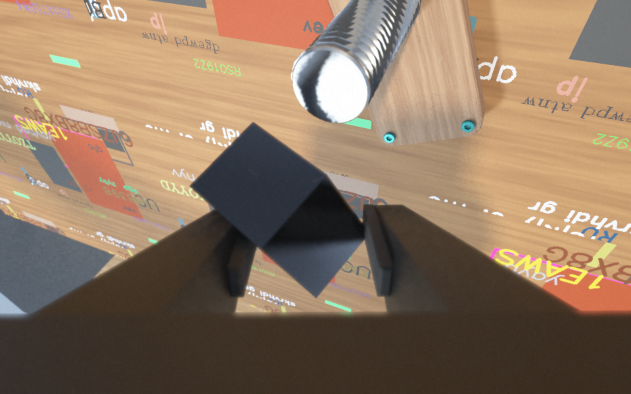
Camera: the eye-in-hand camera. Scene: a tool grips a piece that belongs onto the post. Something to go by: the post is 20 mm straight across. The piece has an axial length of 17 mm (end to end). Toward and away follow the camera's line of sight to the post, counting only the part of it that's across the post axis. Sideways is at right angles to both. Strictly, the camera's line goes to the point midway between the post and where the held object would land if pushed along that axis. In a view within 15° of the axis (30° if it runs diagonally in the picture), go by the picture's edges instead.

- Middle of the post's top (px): [328, 88]
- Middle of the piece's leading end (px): [303, 182]
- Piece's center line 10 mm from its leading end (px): [272, 216]
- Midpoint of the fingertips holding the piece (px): [311, 216]
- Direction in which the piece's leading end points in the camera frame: [0.65, -0.73, 0.21]
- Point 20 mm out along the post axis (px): [293, 137]
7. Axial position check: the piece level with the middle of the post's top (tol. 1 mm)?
No
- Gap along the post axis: 1.9 cm
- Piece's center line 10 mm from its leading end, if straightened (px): [283, 214]
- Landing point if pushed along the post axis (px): [332, 133]
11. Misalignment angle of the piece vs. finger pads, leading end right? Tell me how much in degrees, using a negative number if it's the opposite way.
41
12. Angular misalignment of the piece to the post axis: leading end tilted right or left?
Right
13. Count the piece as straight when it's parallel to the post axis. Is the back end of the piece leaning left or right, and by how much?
Left, 9°
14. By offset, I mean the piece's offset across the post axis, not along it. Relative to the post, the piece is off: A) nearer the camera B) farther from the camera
B
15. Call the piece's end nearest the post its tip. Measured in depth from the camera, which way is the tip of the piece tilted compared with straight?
Toward the camera
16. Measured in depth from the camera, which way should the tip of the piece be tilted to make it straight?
Away from the camera
